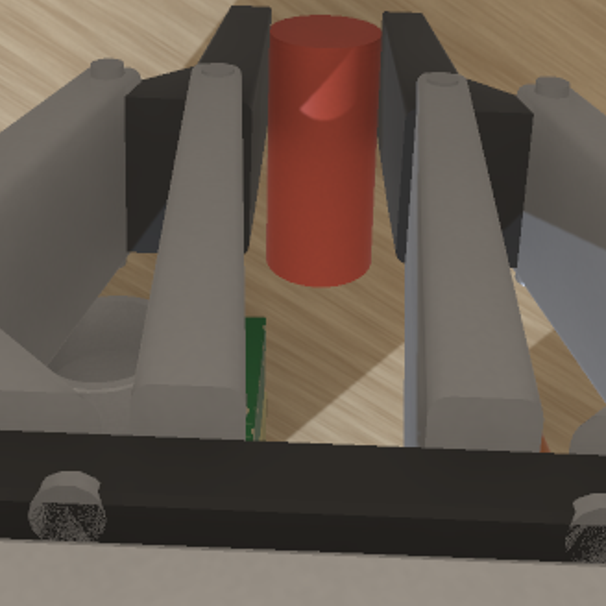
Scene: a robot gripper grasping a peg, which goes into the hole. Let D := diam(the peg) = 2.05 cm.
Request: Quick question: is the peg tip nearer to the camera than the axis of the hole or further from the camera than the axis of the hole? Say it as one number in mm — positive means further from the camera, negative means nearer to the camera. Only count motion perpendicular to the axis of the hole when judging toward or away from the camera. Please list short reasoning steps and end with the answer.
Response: Tip at [318, 257], hole at [106, 338]
Gap along the axis ≈ 14.5 mm
Pushed straight in, it lands at [315, 322]
Its miss has a component of 10.4 px further from the camera
Scale that way ≈ 3.15 px/mm
Offset = 10.4 / 3.15 = 3.3 mm
Answer: 3.3
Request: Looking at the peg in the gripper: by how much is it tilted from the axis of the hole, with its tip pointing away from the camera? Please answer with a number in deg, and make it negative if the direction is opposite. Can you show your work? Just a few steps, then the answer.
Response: Tip at [318, 257]
30 mm back along its center line: [323, 113]
If it were straight, that would be at [324, 113]
The difference has a component of 0.1 px nearer to the camera
At about 2.14 px/mm, that's 0.1 / 2.14 = 0.0 mm
Its back end leans asin(0.0 / 30) = 0° that way
Answer: 0
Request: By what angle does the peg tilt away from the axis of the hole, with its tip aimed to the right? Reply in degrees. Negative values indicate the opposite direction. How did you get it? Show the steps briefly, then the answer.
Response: Tip at [318, 257]
30 mm back along its center line: [323, 113]
If it were straight, that would be at [324, 113]
The difference has a component of 1.5 px to the left
At about 5.33 px/mm, that's 1.5 / 5.33 = 0.3 mm
Its back end leans asin(0.3 / 30) = 1° that way, so its tip points to the right
Answer: 1
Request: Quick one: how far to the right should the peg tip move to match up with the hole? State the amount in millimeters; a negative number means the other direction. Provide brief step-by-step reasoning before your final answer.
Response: Tip at [318, 257], hole at [106, 338]
Gap along the axis ≈ 14.5 mm
Pushed straight in, it lands at [315, 322]
Its miss has a component of 208.9 px to the right
Scale that way ≈ 5.16 px/mm
Offset = 208.9 / 5.16 = 40.5 mm
Answer: -40.5
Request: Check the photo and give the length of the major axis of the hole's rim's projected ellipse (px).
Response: 135
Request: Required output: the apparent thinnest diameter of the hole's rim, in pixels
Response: 80
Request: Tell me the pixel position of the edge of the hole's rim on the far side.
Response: [114, 300]
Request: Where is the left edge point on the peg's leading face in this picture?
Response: [266, 259]
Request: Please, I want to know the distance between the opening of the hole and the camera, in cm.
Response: 18.9 cm
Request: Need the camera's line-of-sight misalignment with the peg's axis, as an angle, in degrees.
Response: 59
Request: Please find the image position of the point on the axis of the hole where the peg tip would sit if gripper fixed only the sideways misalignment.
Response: [105, 271]
